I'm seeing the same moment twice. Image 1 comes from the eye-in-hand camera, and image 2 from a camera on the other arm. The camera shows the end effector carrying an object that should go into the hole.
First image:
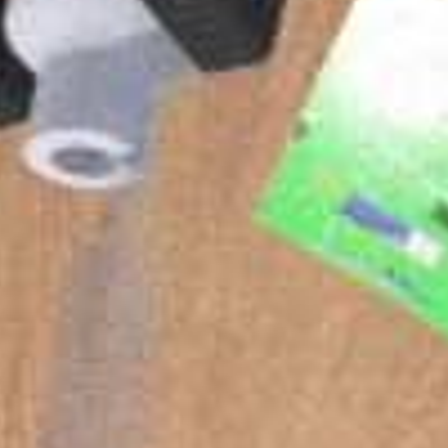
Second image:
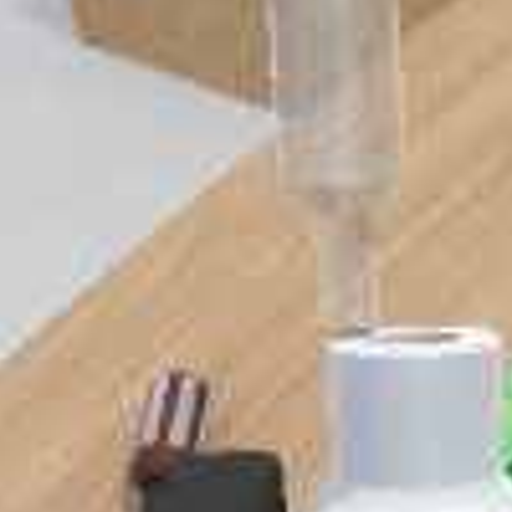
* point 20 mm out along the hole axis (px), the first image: (61, 302)
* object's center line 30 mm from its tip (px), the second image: (334, 18)
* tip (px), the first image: (132, 161)
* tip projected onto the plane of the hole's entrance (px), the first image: (133, 159)
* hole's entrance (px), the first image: (85, 162)

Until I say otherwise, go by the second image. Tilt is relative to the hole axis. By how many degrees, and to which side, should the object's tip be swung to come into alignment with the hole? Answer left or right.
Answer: 2 degrees, left

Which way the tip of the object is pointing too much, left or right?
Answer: It points too much to the right.

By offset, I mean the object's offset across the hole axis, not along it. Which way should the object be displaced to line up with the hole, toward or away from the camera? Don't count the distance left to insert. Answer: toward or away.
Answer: toward

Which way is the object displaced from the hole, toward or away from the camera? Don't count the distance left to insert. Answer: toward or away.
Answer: away
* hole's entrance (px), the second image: (414, 338)
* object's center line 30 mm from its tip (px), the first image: (97, 375)
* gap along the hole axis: 0.3 mm
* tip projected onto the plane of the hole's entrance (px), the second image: (351, 336)
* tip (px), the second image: (351, 333)
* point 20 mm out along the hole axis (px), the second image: (411, 124)

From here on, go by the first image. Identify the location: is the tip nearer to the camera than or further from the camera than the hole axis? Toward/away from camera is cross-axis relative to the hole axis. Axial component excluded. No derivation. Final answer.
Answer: nearer

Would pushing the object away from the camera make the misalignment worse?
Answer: No
